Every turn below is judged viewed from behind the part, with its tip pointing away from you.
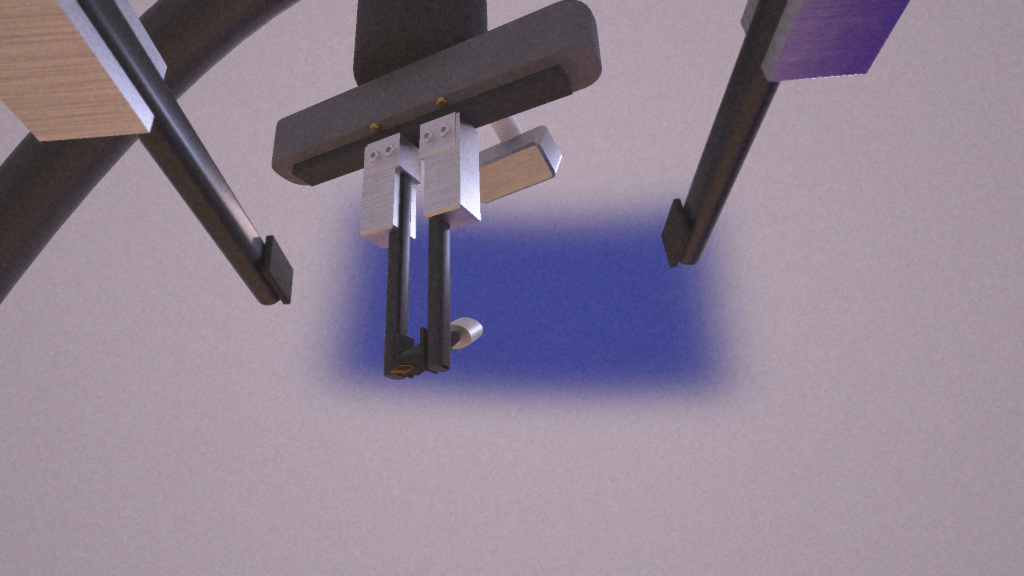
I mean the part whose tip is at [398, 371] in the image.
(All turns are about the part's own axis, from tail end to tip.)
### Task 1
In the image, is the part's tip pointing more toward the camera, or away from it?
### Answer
Toward
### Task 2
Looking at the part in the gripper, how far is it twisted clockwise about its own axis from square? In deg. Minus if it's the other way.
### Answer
-11
